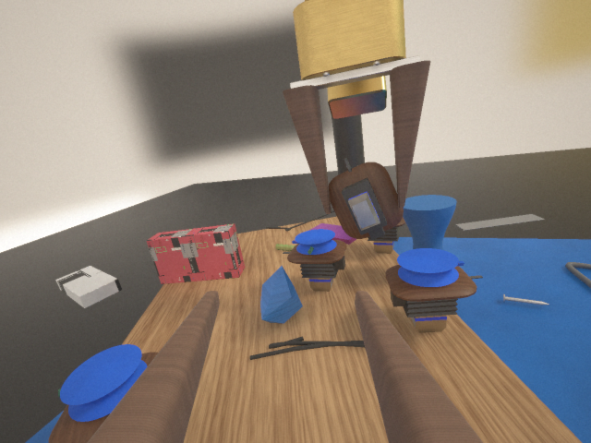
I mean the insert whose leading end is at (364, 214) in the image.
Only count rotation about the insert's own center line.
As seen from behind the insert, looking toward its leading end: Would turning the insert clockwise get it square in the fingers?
No
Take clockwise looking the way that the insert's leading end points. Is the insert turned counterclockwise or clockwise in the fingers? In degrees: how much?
Clockwise, 18°
